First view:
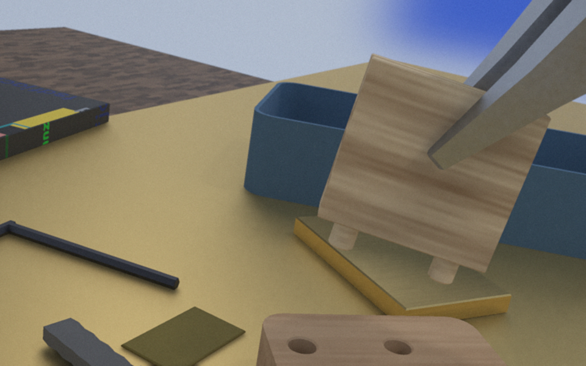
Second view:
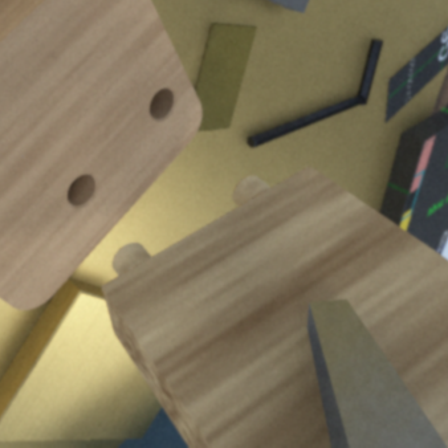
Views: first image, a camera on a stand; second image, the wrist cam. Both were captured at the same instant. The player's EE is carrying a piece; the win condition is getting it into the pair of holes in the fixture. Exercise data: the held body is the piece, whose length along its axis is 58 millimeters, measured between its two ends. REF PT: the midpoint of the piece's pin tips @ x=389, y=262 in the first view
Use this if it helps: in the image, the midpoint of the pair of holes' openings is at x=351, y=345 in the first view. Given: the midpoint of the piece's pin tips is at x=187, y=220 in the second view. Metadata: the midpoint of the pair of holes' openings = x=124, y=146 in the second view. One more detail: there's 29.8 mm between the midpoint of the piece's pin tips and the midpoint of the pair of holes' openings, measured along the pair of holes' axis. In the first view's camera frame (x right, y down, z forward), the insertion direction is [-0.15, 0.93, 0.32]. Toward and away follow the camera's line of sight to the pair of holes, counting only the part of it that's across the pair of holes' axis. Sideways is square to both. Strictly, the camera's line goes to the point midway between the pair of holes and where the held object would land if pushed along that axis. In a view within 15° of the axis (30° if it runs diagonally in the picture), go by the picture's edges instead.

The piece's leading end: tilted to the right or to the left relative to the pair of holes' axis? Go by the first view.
left

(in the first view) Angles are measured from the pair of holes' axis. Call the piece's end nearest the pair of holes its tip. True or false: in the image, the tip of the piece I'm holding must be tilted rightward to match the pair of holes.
True

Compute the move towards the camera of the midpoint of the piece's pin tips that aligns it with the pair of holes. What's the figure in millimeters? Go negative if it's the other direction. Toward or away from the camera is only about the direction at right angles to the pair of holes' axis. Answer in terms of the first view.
+2.8

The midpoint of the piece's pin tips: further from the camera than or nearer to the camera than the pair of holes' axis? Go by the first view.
further

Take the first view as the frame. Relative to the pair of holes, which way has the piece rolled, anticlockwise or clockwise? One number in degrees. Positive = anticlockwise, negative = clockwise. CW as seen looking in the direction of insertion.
-19

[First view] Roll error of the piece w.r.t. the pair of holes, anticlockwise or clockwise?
clockwise

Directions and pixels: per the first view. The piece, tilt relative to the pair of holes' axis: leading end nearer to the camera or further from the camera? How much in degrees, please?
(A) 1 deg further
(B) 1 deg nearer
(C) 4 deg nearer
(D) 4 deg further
C

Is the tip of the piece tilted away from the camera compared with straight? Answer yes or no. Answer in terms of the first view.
no

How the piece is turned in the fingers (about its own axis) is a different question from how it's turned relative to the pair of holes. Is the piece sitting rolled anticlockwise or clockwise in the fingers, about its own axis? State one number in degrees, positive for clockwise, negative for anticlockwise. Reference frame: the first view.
+2
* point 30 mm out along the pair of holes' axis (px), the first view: x=368, y=260
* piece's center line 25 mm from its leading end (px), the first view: x=418, y=188
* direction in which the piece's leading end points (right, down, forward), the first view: [-0.31, 0.91, 0.27]
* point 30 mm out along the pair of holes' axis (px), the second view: x=208, y=198
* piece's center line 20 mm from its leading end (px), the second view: x=249, y=282
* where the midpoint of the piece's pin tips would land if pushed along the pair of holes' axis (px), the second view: x=106, y=165
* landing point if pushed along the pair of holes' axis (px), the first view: x=371, y=345
